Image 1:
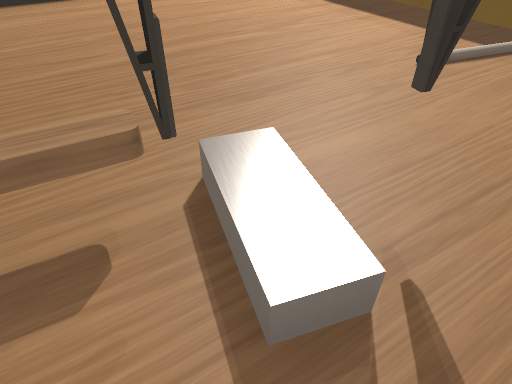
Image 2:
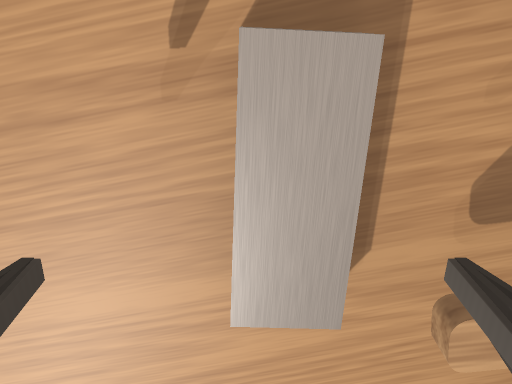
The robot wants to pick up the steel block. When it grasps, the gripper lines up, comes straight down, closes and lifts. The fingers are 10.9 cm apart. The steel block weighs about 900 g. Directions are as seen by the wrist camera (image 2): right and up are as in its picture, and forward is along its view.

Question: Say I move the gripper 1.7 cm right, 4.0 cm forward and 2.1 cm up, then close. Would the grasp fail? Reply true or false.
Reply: false

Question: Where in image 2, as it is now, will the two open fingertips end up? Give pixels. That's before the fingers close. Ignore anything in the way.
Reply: (144, 190) and (441, 191)

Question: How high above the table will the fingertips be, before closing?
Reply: 1.4 cm
